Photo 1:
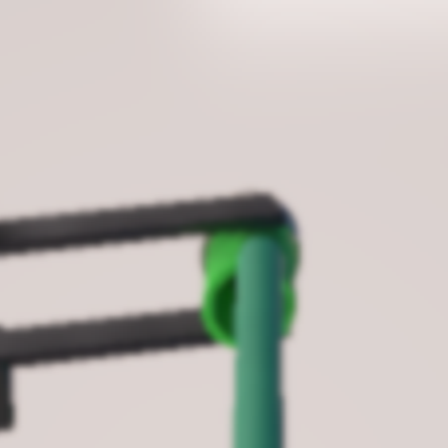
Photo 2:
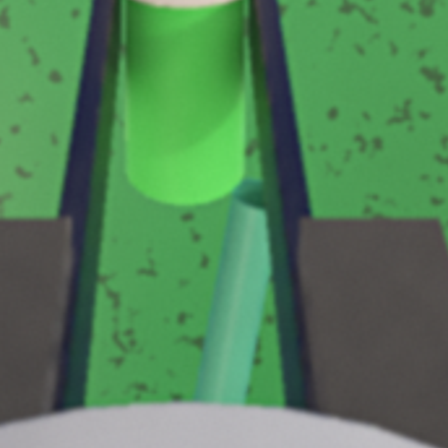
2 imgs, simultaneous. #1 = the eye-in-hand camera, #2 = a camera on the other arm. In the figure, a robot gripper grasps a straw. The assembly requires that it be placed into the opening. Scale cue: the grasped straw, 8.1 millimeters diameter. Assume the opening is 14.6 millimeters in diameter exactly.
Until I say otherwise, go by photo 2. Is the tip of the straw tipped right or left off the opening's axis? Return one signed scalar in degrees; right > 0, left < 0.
9.5

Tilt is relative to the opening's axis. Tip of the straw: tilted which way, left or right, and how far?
9.5° to the right

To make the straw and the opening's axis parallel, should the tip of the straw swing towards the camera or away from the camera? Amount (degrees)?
towards, 1.2°

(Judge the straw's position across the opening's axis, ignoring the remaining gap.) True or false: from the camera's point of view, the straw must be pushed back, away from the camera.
False

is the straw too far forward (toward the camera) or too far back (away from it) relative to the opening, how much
too far back, 3.2 mm

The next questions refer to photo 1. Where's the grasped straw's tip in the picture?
(260, 257)

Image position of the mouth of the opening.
(249, 308)

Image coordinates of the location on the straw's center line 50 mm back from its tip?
(258, 405)

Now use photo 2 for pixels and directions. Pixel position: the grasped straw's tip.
(258, 194)

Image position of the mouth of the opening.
(184, 168)

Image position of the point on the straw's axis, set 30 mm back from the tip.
(225, 365)

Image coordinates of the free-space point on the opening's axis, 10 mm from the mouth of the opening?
(184, 228)

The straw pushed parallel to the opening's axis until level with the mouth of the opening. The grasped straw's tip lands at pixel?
(258, 158)

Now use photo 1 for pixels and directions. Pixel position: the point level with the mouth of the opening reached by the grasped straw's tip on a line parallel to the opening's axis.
(260, 247)
